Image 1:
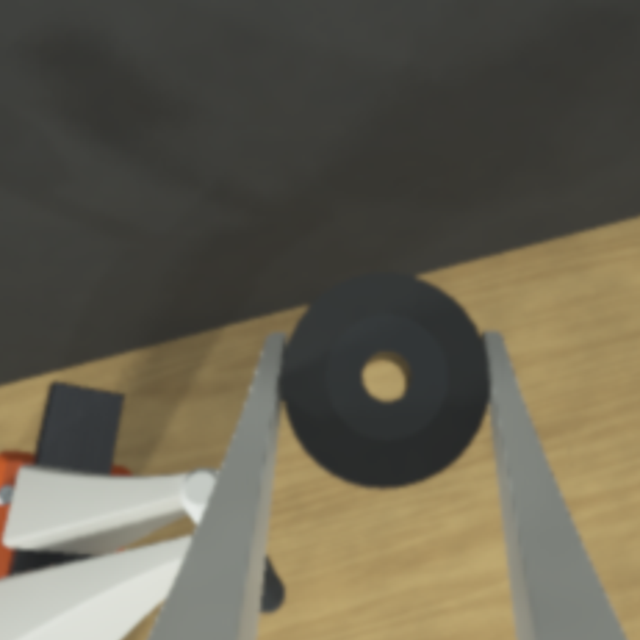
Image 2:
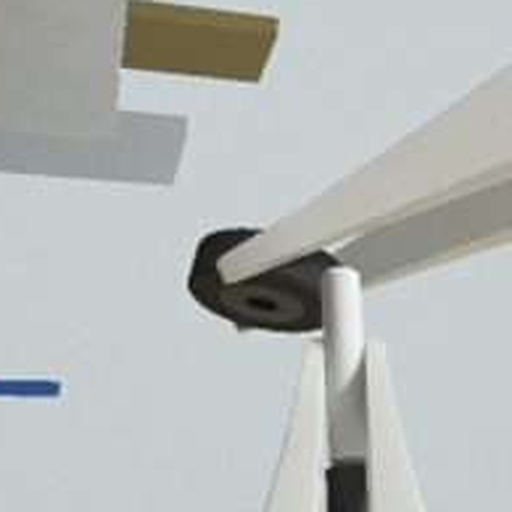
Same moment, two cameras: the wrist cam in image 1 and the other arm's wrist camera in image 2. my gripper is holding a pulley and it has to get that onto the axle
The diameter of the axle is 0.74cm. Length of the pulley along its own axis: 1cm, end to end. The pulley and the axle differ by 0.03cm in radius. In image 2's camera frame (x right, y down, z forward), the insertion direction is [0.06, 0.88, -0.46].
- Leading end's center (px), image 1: (382, 383)
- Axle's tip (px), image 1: (200, 488)
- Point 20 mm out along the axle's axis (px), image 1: (178, 453)
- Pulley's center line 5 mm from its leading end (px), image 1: (384, 379)
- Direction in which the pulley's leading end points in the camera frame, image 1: [-0.10, 0.37, 0.92]
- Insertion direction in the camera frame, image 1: [-0.01, 0.57, 0.82]
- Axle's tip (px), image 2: (339, 272)
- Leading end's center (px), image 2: (261, 303)
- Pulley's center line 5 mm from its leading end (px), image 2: (266, 283)
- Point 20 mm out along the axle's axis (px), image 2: (334, 179)
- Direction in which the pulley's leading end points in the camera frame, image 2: [-0.16, 0.83, -0.54]
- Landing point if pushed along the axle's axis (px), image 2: (261, 321)
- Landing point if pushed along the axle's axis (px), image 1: (382, 391)

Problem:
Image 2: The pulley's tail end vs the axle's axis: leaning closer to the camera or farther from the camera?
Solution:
Farther

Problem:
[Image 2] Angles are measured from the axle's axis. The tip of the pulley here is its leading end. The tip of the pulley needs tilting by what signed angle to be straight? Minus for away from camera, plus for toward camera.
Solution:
-5.1°

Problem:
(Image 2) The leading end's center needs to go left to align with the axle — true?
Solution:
No

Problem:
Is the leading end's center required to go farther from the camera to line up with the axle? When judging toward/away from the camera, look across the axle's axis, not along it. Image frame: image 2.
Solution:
No

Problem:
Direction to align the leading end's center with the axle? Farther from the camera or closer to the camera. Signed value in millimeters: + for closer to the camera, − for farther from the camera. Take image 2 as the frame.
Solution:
31

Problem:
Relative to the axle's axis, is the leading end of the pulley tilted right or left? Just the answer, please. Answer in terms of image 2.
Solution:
Left

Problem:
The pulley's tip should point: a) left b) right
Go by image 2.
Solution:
b

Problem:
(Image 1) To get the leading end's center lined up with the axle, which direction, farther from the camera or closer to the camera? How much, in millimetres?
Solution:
Closer, 6 mm

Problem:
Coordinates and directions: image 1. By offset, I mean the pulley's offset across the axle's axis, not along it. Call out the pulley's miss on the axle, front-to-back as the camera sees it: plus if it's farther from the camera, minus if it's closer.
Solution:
+6 mm
